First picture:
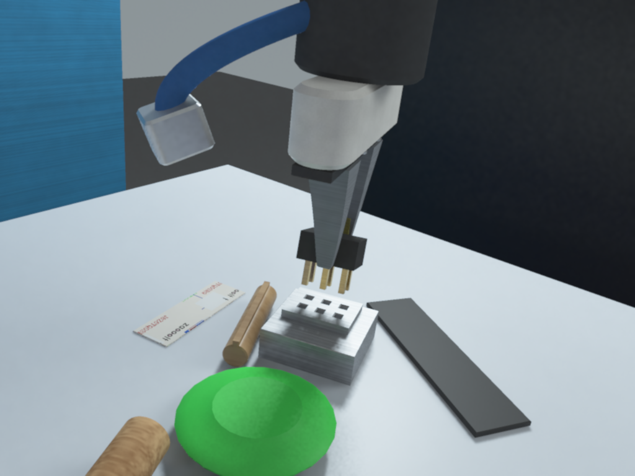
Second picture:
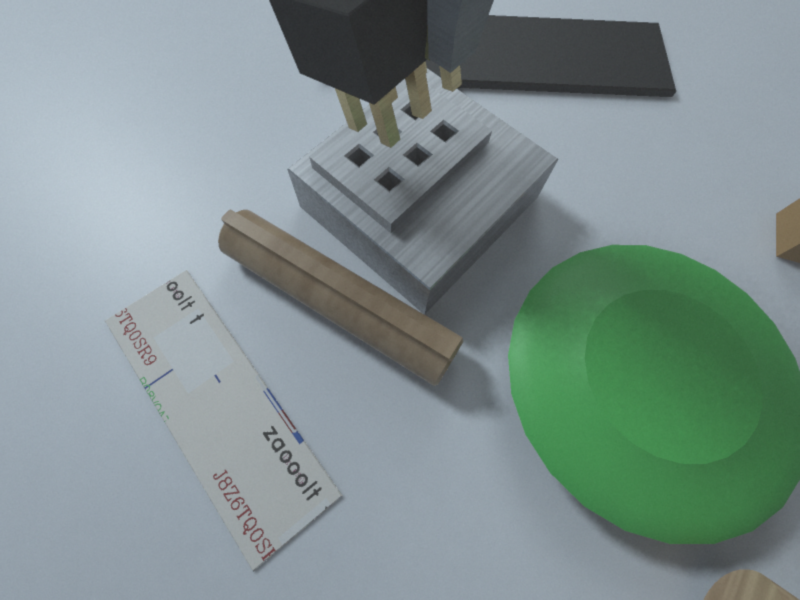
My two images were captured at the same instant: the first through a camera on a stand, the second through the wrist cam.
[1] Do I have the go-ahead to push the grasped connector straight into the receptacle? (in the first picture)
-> No. Tilt the grasped connector's top 3° left and 16° closer to the camera, pivoting on its bottom. Then slide it straight in.
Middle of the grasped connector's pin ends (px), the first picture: (325, 287)
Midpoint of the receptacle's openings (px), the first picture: (323, 306)
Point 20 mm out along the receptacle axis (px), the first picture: (326, 279)
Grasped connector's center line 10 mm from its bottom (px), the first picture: (328, 271)
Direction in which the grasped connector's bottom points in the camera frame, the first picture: [-0.17, 0.98, 0.14]
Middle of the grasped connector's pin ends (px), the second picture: (405, 106)
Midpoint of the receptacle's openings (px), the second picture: (402, 143)
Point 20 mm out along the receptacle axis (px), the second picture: (404, 87)
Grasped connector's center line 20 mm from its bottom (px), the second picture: (387, 27)
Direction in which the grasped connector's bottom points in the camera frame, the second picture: [0.20, 0.50, 0.84]
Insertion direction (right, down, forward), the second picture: [-0.02, 0.36, 0.93]
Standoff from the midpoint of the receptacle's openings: 0.014 m
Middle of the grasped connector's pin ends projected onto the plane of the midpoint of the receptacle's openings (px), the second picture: (403, 144)
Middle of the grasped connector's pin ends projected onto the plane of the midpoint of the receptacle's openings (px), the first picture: (322, 306)

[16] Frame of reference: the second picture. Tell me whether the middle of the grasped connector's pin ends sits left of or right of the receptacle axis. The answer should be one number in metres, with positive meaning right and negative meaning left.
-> 0.000
